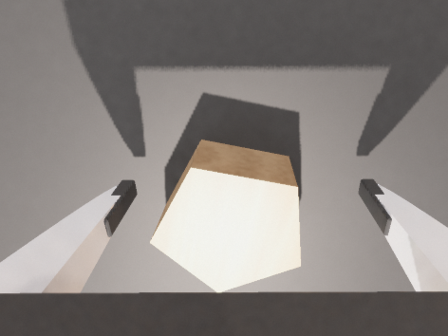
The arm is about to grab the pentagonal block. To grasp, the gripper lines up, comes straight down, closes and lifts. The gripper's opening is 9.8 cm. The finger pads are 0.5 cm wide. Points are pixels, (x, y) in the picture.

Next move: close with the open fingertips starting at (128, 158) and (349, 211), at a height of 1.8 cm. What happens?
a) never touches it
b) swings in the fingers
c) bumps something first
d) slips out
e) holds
e
